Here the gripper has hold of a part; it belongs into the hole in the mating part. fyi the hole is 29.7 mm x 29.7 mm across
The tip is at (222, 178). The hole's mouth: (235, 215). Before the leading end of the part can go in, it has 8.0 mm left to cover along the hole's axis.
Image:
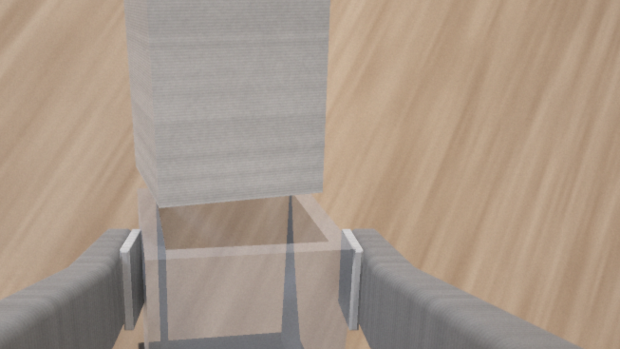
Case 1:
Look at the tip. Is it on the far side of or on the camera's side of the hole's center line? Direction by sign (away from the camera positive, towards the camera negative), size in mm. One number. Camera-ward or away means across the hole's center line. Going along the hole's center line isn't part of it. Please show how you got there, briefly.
Tip at (222, 178), hole at (235, 215)
Gap along the axis ≈ 8.0 mm
Pushed straight in, it lands at (221, 217)
Its miss has a component of 1.7 px towards the camera
Scale that way ≈ 1.84 px/mm
Offset = 1.7 / 1.84 = 0.9 mm
Final answer: -0.9

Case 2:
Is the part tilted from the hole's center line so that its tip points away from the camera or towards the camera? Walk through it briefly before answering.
If it were straight, the part would be seen about 72° from end-on
It's seen about 75° from end-on
Its tail end leans 75 - 72 = 3° away from the camera, so its tip points towards the camera
Final answer: Towards

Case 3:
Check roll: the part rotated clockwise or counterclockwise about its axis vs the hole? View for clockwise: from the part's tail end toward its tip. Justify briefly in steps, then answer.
Across its tip, its midline runs from (146, 184) to (293, 172)
Matched to the hole, that would run from (145, 182) to (296, 174)
So it's rolled about 6° counterclockwise
Final answer: Counterclockwise

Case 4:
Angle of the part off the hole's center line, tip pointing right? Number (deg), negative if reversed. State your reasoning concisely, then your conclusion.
Tip at (222, 178)
20 mm back along its center line: (220, 70)
If it were straight, that would be at (223, 70)
The difference has a component of 3.7 px left
At about 5.58 px/mm, that's 3.7 / 5.58 = 0.7 mm
Its tail end leans asin(0.7 / 20) = 2° that way, so its tip points right
Final answer: +2
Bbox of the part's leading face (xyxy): [135, 155, 322, 208]
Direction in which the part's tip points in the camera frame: [0.01, 0.92, 0.39]
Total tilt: 3°
